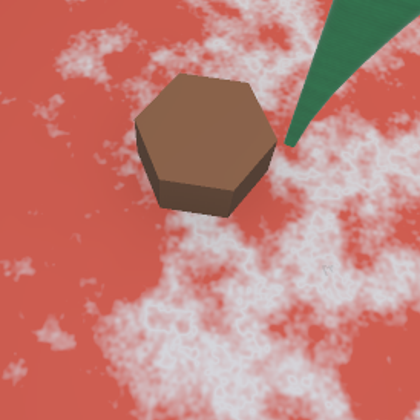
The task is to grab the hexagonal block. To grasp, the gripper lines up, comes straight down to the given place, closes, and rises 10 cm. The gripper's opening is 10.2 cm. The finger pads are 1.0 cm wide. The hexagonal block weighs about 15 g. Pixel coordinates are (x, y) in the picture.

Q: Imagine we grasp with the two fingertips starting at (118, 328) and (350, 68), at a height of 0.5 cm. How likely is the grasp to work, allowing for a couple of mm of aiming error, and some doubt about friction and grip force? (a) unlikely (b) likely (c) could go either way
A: c
